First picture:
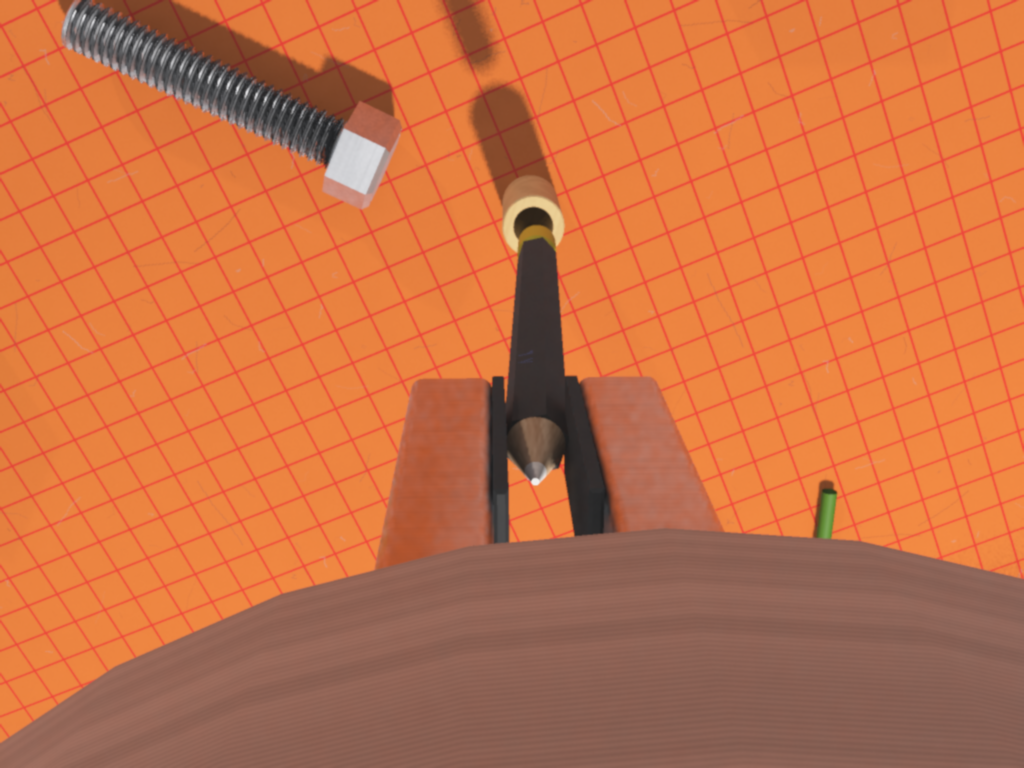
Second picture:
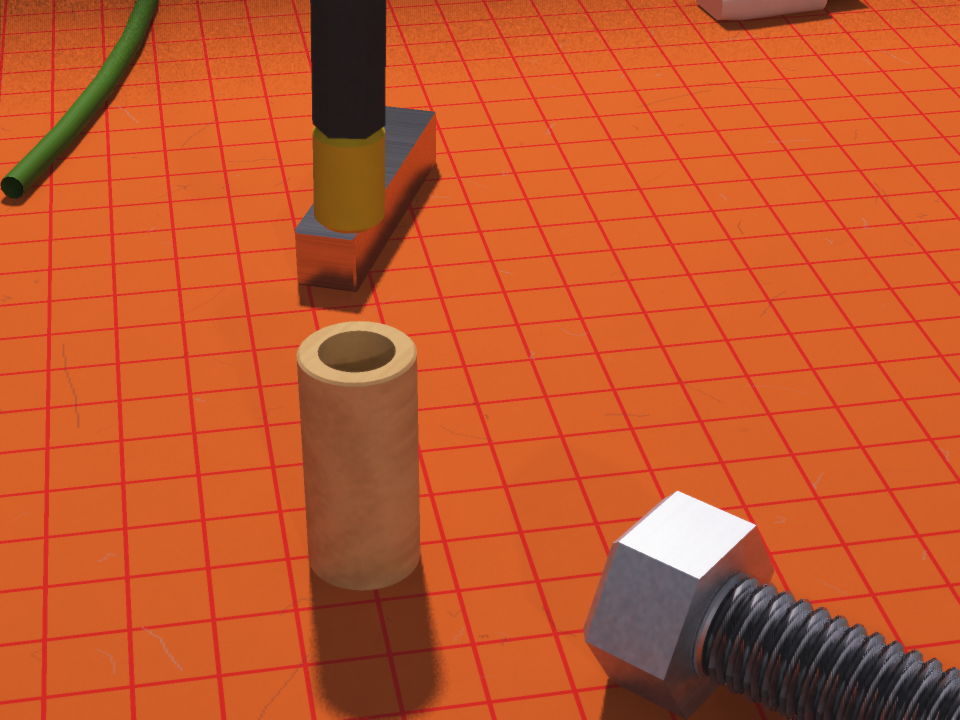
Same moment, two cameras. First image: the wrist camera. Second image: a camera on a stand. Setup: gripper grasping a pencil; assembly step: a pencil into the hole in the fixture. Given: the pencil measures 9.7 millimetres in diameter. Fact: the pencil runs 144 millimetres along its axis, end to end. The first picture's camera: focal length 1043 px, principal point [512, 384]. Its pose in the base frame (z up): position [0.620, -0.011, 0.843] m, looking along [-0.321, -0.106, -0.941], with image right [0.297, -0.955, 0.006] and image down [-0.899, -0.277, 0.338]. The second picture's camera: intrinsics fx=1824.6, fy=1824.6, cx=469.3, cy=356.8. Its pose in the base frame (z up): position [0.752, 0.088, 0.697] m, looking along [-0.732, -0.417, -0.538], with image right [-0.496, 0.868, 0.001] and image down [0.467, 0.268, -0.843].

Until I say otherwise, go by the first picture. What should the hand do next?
It's lined up and straight, so push it straight in.
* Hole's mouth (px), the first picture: [533, 226]
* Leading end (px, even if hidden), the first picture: [536, 243]
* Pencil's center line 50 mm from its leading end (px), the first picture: [536, 293]
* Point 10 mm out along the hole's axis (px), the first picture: [534, 234]
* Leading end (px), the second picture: [349, 220]
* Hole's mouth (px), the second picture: [356, 351]
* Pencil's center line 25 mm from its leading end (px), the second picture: [348, 50]
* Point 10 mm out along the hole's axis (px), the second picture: [354, 290]
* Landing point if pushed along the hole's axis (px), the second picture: [354, 350]
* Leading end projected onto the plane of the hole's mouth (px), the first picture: [534, 226]
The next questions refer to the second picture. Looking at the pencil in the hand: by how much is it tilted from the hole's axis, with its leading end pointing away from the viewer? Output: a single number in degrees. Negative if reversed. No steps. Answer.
0
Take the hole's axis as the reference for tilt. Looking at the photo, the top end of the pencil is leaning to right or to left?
right
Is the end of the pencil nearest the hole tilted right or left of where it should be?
left
